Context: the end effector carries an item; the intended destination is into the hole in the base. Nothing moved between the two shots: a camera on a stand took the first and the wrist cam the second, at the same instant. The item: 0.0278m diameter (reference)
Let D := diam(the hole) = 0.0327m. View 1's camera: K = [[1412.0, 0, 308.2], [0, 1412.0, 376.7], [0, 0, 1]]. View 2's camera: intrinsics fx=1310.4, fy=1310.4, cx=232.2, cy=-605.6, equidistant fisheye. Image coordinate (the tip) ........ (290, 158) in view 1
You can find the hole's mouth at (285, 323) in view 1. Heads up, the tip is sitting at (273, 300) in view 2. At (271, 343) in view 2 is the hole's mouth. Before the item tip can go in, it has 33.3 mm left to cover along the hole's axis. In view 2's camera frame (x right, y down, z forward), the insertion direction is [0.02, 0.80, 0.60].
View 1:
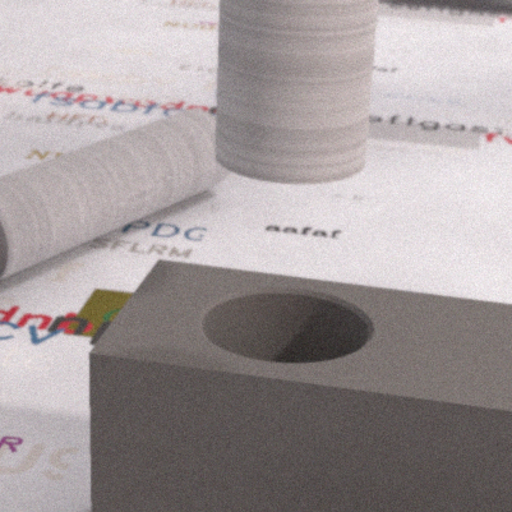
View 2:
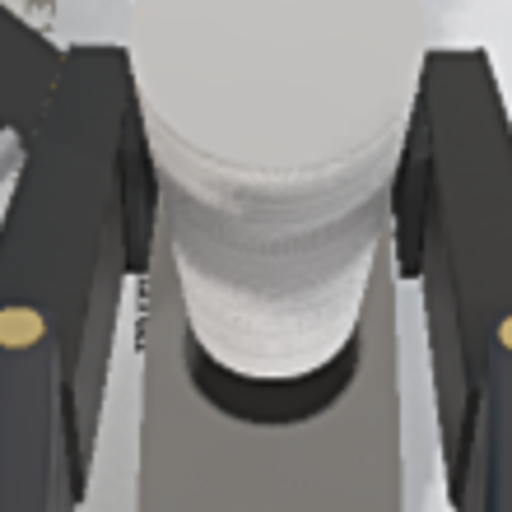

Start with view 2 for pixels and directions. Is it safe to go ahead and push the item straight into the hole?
Yes. It's lined up and straight, so slide it straight in.
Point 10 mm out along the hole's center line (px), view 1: (288, 276)
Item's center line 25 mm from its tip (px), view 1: (297, 22)
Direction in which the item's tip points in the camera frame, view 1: [-0.06, 0.89, 0.46]
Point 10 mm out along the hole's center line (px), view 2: (272, 333)
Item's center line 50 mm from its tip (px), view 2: (274, 217)
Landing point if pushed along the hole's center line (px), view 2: (272, 339)
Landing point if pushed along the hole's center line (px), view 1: (281, 322)

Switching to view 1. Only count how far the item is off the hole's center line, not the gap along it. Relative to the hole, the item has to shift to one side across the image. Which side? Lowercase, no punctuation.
right
